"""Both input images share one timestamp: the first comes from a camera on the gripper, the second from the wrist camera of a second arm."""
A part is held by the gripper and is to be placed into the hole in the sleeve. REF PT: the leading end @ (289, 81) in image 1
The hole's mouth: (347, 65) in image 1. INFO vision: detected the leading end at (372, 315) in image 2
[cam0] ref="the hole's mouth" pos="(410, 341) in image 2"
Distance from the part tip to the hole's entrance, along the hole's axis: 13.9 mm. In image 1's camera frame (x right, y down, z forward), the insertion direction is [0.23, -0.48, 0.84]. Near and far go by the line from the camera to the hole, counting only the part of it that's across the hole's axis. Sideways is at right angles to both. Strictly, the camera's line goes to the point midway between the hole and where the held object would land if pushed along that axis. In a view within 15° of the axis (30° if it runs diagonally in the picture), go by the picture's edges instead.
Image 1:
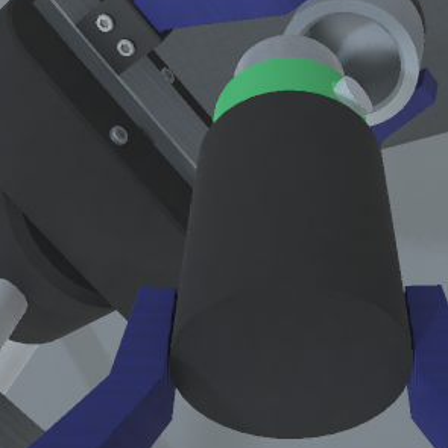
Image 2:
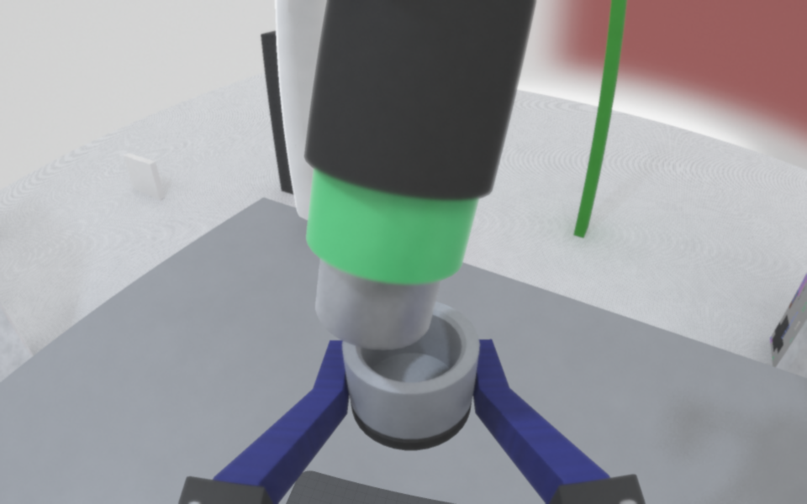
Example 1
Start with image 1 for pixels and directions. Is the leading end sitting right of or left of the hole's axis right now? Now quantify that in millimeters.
10 mm left

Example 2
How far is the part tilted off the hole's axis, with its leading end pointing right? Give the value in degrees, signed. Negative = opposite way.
-13.5

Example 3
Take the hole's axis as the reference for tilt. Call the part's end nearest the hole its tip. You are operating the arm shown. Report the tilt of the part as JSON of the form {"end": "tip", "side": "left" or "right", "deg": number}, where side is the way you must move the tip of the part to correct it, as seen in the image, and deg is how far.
{"end": "tip", "side": "right", "deg": 13.5}
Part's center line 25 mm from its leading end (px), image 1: (289, 150)
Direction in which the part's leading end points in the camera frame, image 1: [0.01, -0.55, 0.83]
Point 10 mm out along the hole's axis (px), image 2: (410, 308)
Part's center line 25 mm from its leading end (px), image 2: (393, 198)
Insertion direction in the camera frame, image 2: [0.02, 0.84, 0.54]
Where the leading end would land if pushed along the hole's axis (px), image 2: (376, 362)
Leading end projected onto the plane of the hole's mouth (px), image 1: (302, 54)

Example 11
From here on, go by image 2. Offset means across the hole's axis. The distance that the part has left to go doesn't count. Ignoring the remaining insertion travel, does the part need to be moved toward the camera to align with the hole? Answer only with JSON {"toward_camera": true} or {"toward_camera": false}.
{"toward_camera": false}
